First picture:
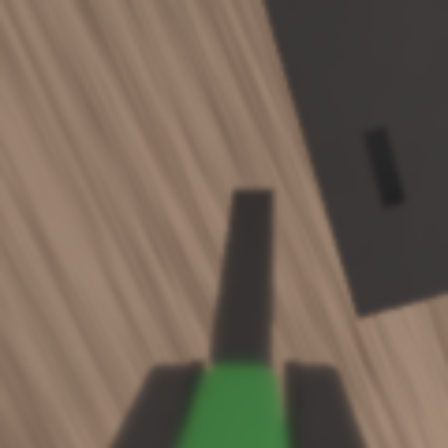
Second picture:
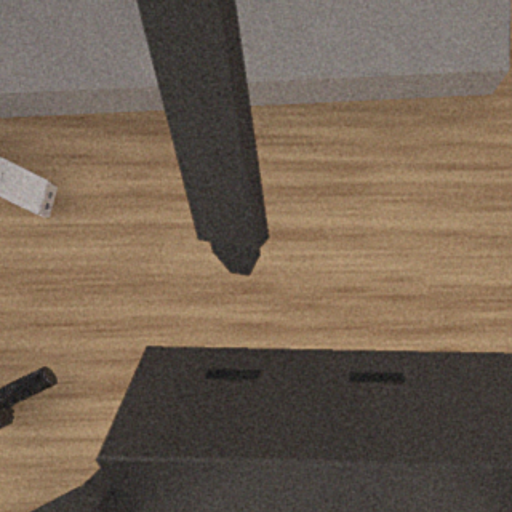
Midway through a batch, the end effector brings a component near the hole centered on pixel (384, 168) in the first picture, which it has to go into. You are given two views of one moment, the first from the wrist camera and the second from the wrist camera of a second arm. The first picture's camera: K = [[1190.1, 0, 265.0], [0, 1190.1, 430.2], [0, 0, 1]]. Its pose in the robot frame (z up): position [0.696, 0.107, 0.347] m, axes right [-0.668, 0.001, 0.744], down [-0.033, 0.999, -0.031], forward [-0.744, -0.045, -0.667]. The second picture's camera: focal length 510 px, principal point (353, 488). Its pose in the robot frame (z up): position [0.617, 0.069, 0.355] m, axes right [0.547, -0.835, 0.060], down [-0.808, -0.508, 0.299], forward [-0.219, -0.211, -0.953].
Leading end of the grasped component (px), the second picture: (240, 273)
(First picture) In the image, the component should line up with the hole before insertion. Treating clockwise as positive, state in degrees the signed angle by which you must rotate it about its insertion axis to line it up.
-17.3°
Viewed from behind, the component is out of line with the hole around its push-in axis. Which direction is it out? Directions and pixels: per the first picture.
Clockwise
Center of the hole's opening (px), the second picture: (232, 374)
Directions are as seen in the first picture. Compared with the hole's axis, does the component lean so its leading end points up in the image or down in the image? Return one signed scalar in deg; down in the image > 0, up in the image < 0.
-0.8
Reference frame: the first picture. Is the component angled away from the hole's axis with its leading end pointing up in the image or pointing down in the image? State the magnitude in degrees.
Up, 0.8 deg
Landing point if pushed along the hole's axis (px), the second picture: (249, 323)
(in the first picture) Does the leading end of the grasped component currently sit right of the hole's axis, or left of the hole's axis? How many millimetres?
Left, 12.1 mm
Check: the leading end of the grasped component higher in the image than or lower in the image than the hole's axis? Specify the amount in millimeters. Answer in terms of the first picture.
Lower, 3.2 mm
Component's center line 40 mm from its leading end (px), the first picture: (240, 416)
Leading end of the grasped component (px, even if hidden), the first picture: (255, 224)
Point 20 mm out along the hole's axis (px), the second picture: (199, 231)
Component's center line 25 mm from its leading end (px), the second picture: (196, 49)
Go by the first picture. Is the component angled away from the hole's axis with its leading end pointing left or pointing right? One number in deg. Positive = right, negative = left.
-0.9
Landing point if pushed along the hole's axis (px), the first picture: (258, 200)
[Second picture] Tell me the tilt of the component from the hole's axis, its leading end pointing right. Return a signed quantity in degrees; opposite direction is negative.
1.1
